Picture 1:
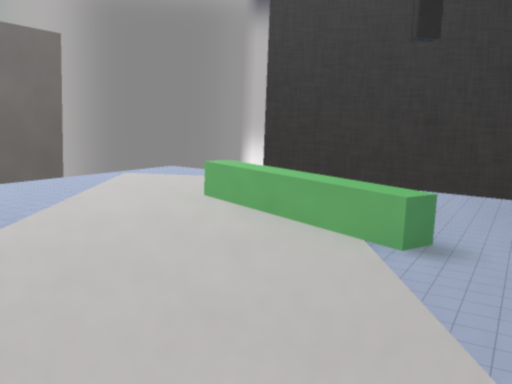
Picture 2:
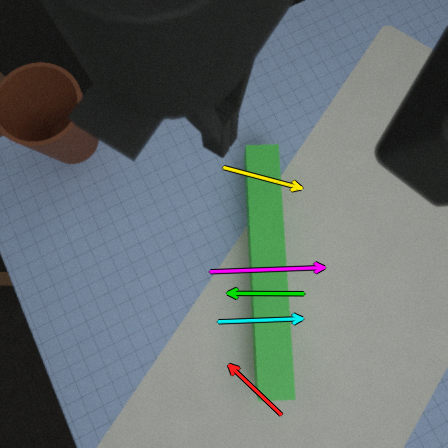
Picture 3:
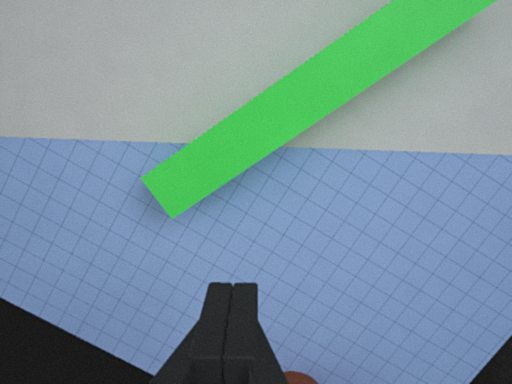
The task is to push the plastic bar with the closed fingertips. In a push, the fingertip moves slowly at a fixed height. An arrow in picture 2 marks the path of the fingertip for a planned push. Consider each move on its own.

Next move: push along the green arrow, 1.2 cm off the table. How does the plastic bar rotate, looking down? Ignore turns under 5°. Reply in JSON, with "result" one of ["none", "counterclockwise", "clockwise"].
{"result": "clockwise"}

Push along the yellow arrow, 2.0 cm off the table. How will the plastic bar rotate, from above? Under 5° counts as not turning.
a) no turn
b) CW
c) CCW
b

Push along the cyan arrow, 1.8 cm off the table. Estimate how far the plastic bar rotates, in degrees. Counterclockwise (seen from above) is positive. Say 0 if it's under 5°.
25
